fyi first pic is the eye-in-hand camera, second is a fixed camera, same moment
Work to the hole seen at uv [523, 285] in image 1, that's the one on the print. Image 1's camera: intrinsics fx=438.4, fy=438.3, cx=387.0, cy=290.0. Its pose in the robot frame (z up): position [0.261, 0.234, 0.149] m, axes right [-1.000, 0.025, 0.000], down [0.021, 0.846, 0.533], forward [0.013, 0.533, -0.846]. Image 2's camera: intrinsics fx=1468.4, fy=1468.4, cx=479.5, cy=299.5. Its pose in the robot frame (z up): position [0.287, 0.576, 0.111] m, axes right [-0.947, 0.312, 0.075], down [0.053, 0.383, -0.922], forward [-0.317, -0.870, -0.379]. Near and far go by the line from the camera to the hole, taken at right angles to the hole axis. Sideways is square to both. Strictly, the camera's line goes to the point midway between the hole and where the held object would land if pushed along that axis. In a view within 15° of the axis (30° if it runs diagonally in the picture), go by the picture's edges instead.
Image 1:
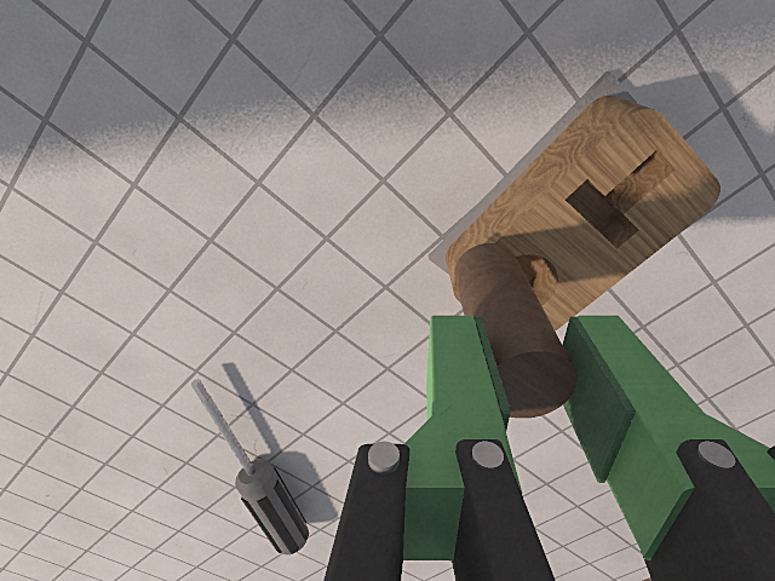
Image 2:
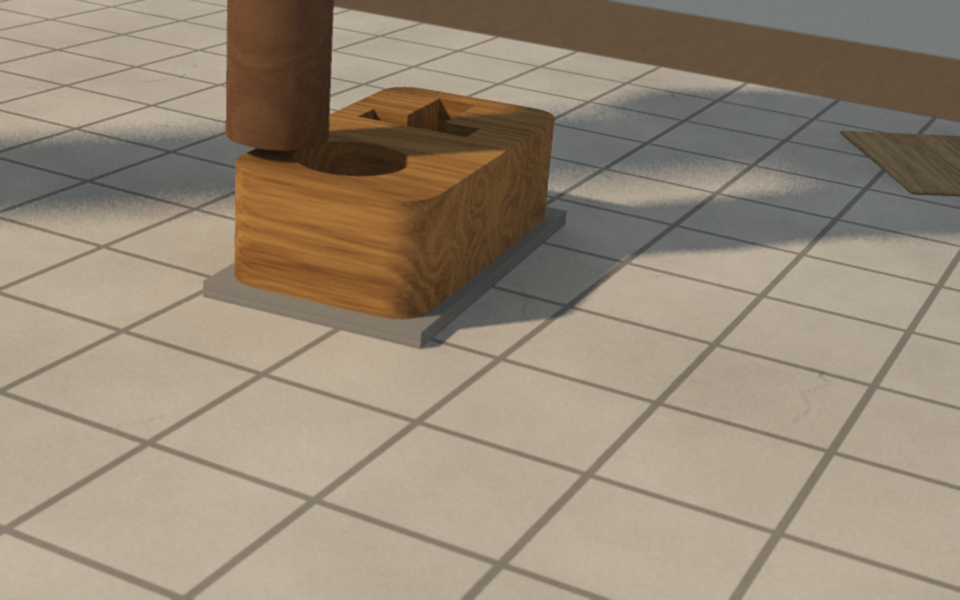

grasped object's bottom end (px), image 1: (486, 271)
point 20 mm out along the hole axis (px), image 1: (541, 321)
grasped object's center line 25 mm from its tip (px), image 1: (504, 318)
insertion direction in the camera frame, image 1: [0.00, -0.53, 0.85]
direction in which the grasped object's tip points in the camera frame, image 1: [0.00, -0.53, 0.85]
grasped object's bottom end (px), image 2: (277, 135)
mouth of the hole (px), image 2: (351, 158)
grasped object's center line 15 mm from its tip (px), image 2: (279, 59)
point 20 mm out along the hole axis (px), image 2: (356, 56)
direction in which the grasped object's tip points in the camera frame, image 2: [-0.08, 0.92, 0.38]
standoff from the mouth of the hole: 2.8 mm
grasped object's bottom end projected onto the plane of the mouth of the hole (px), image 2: (277, 149)
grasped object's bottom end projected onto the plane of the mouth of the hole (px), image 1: (484, 267)
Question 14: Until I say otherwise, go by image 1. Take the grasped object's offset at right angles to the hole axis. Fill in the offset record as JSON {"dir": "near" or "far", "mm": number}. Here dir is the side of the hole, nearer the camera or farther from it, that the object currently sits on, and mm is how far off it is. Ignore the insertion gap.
{"dir": "near", "mm": 12.2}
